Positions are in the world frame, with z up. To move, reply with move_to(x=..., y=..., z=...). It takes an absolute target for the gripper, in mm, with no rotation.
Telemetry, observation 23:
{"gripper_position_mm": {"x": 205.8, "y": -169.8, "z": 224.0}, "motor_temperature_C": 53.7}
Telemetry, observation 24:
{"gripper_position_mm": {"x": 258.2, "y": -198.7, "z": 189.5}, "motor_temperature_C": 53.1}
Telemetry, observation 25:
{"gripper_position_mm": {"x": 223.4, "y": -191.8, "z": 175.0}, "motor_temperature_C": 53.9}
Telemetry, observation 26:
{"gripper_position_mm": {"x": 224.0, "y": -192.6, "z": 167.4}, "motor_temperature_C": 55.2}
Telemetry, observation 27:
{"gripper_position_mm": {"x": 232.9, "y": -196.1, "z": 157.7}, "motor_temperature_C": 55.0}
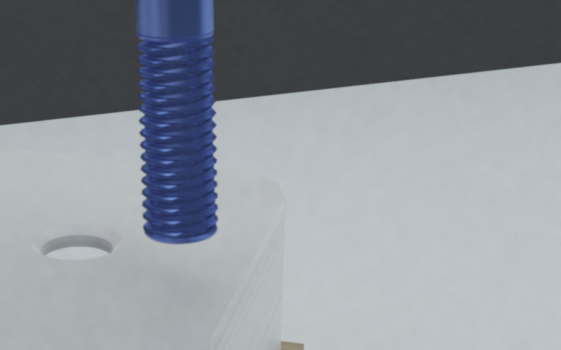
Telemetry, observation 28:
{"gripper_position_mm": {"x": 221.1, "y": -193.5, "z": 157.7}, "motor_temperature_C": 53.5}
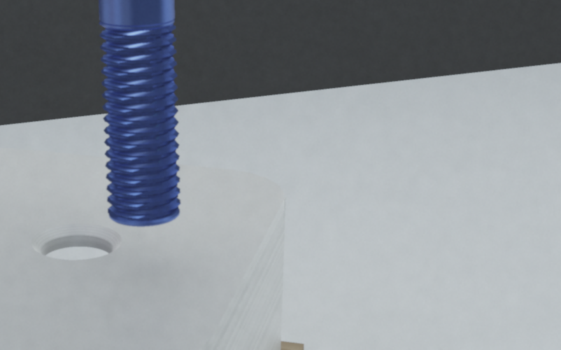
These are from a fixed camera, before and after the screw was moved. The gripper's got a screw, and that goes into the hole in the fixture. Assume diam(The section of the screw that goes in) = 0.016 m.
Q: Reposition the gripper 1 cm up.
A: move_to(x=221.1, y=-193.5, z=167.7)
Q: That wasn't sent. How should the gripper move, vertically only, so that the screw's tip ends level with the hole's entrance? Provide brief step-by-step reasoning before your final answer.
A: Now at {"x": 221.1, "y": -193.5, "z": 157.7}
Move by {"x": 0.0, "y": 0.0, "z": -12.3}
x: 221.1 + 0.0 = 221.1
y: -193.5 + 0.0 = -193.5
z: 157.7 - 12.3 = 145.4
Final answer: move_to(x=221.1, y=-193.5, z=145.4)
